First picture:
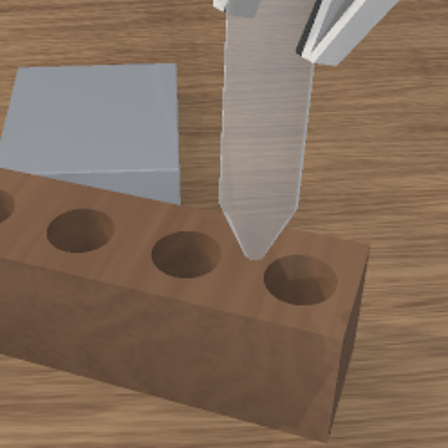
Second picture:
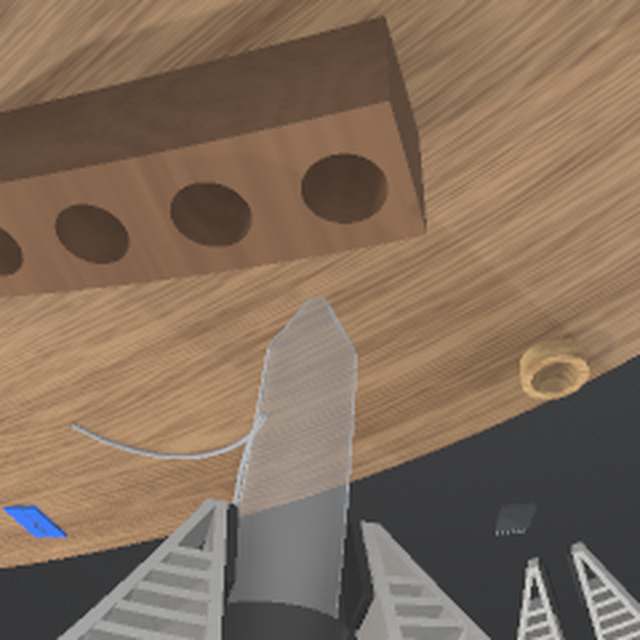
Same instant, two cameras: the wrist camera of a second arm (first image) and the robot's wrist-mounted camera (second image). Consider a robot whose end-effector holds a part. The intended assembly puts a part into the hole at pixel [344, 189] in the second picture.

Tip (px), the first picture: [254, 254]
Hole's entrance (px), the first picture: [300, 279]
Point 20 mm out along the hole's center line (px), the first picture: [305, 225]
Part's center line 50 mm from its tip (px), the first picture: [267, 84]
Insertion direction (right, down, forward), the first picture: [0.02, 0.75, 0.66]
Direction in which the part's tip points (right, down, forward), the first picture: [0.00, 0.76, 0.65]
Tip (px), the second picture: [317, 304]
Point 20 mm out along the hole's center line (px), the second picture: [340, 244]
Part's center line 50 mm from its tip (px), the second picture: [296, 482]
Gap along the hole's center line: 0.0207 m
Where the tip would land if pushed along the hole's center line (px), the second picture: [323, 246]
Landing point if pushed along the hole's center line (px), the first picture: [251, 309]
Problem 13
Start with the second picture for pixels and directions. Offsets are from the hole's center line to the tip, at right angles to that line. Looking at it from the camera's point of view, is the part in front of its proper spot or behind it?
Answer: behind
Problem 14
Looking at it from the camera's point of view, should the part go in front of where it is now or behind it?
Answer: front
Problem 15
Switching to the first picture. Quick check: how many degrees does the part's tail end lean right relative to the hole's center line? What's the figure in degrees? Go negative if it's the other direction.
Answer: 1
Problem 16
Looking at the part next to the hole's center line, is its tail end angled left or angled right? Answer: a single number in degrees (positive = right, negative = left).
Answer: 1
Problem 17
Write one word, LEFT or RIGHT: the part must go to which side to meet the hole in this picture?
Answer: RIGHT
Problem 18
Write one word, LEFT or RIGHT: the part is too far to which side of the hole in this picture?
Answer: LEFT
